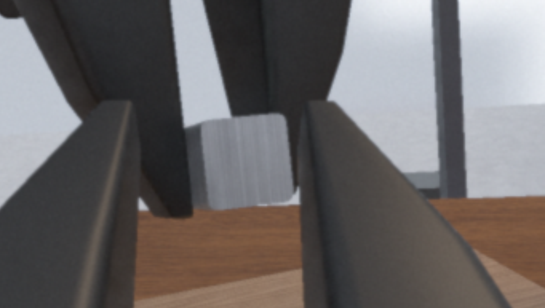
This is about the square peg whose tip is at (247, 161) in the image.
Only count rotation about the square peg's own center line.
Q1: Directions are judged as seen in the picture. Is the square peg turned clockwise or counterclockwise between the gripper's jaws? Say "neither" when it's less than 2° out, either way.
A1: clockwise
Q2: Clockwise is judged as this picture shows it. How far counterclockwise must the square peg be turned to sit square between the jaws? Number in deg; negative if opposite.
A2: +4
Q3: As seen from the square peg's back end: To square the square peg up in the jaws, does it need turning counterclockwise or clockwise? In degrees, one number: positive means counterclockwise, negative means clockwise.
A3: -4
